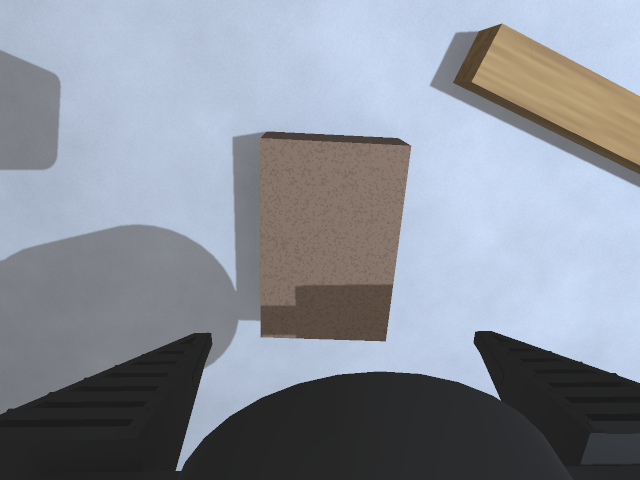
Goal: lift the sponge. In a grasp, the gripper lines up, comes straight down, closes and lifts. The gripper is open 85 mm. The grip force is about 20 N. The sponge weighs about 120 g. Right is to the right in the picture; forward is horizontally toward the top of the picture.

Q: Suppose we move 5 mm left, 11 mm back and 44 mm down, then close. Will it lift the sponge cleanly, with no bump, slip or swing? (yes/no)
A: no

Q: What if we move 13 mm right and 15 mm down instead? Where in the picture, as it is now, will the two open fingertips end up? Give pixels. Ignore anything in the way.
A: (257, 314) and (493, 312)

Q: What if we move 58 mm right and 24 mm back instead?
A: (386, 396) and (628, 394)

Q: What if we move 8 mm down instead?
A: (217, 324) and (465, 323)
